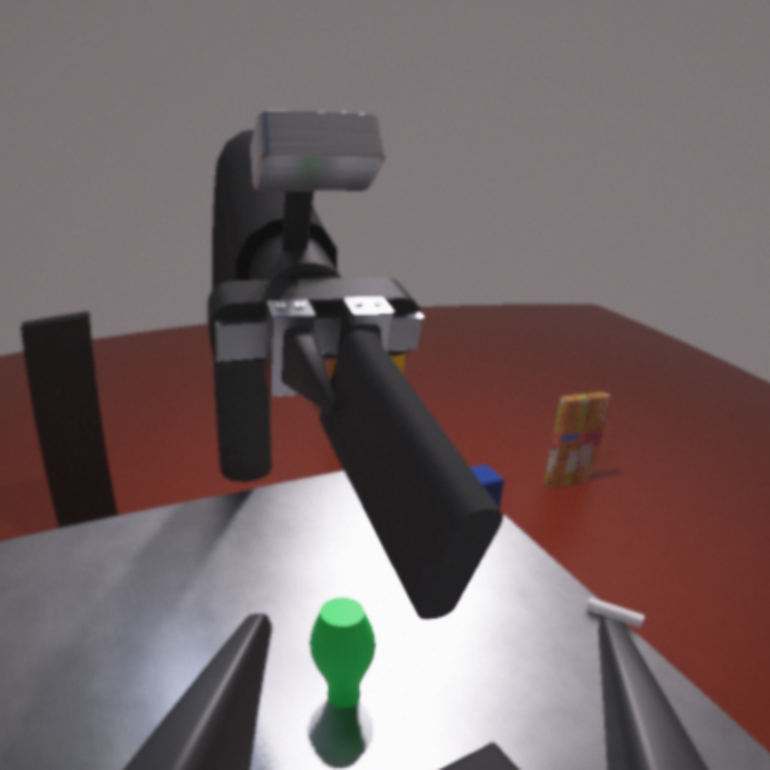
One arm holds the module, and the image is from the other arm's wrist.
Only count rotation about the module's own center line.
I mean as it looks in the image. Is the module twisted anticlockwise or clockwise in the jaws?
clockwise
